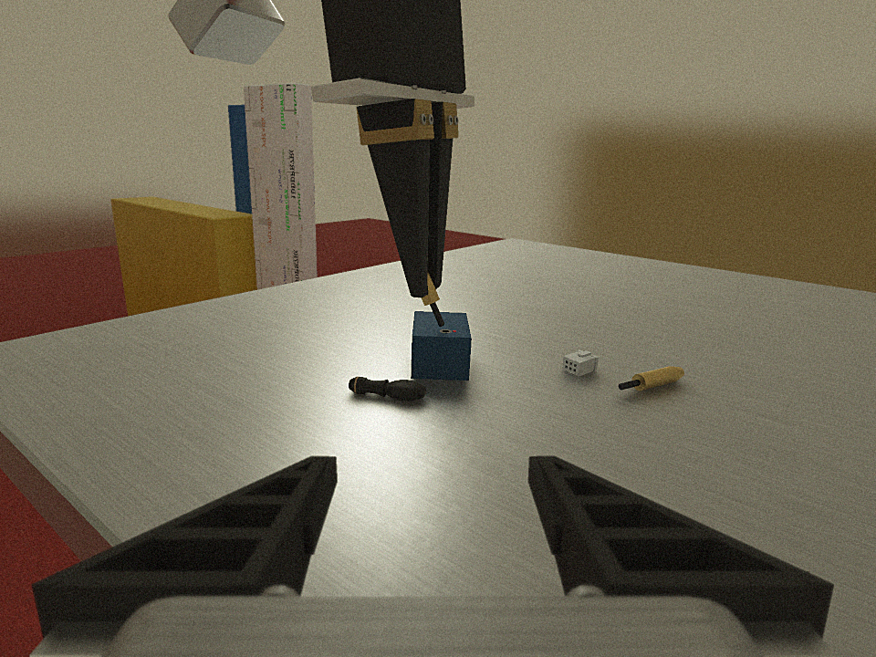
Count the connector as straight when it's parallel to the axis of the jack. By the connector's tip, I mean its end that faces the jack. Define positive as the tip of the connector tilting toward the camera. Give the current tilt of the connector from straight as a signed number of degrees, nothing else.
8.4

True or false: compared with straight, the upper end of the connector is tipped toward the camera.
False

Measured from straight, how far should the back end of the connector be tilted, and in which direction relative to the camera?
8.4°, toward the camera

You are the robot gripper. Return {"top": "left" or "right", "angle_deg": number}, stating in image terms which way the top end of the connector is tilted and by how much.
{"top": "left", "angle_deg": 25.6}

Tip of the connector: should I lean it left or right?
Left.

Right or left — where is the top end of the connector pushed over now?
It is pushed over to the left.

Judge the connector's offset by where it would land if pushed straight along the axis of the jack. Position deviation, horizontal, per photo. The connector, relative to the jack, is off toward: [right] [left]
Left
